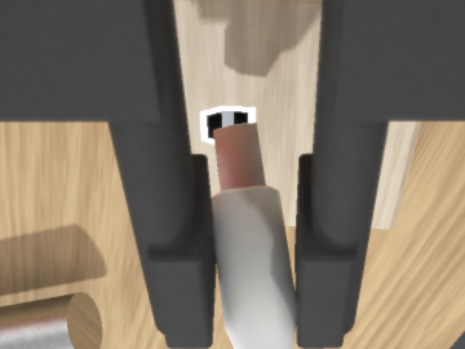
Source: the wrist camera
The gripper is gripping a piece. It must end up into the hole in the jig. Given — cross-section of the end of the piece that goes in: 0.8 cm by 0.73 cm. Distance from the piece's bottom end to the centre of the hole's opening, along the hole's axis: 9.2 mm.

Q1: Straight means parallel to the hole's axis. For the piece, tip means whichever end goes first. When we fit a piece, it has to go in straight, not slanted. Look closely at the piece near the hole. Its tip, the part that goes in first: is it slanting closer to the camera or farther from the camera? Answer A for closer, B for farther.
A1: A

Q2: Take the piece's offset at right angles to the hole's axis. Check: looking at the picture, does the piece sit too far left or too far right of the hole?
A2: Too far right

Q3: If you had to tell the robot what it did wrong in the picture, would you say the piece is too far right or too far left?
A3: I'd say it's too far right.

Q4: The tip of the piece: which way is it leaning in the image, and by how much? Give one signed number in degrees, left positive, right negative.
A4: 11°

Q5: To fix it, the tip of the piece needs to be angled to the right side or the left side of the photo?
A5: It needs to be angled to the right side.
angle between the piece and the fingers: 109°
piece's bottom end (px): (235, 134)
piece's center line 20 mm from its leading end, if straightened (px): (228, 228)

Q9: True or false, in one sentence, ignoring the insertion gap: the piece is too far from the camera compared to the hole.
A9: False, it is not too far from the camera.

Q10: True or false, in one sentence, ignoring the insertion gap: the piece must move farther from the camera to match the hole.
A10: True, it must move farther from the camera.
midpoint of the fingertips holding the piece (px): (255, 298)
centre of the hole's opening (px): (227, 127)
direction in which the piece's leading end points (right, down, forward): [-0.14, -0.95, 0.28]
